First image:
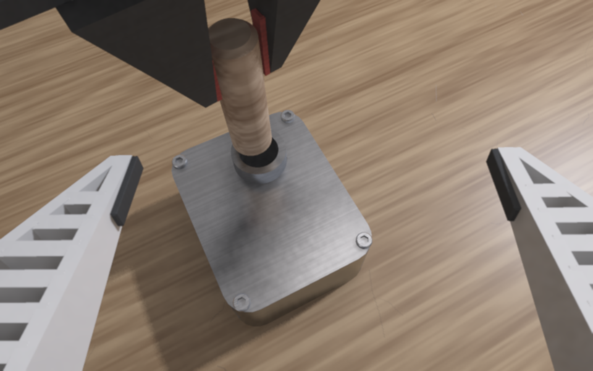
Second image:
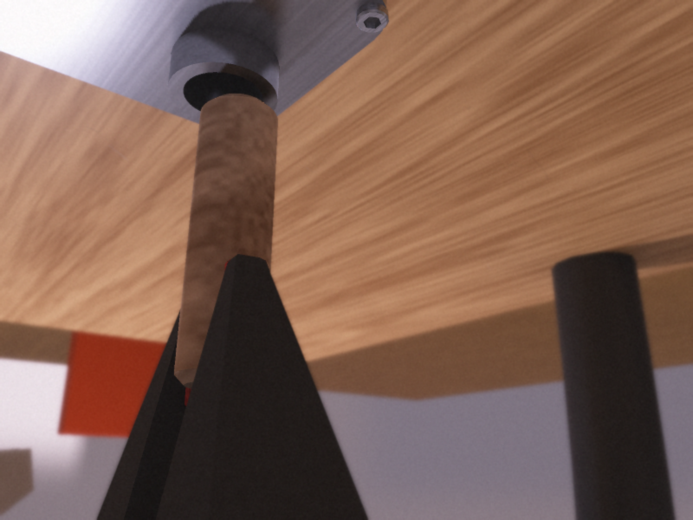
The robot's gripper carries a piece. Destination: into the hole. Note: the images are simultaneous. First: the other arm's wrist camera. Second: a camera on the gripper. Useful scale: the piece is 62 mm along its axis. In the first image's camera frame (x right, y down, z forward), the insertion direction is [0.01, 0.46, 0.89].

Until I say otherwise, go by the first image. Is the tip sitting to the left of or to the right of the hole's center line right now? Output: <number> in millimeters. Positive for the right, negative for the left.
-1.9
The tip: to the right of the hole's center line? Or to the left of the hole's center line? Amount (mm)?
1.9 mm left
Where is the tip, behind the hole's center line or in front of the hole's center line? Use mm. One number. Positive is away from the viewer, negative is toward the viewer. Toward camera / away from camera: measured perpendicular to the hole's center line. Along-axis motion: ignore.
3.6
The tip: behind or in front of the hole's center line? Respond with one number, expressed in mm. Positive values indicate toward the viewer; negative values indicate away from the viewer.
-3.6
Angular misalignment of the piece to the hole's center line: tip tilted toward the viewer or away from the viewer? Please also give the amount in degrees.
1 degree away
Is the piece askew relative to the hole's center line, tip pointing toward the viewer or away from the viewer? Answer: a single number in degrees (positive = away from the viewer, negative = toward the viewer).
1
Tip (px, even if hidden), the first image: [252, 140]
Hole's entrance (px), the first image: [258, 150]
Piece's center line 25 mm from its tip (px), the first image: [244, 106]
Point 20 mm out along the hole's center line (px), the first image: [253, 123]
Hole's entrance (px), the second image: [223, 96]
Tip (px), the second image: [240, 111]
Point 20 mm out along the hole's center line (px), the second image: [217, 175]
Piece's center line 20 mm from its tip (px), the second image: [234, 189]
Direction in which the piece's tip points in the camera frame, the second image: [0.00, -0.94, 0.35]
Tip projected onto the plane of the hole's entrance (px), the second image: [240, 101]
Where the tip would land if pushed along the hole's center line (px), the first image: [252, 144]
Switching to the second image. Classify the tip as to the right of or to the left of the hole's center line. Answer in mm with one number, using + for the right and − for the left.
3.9
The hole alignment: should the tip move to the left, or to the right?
Left
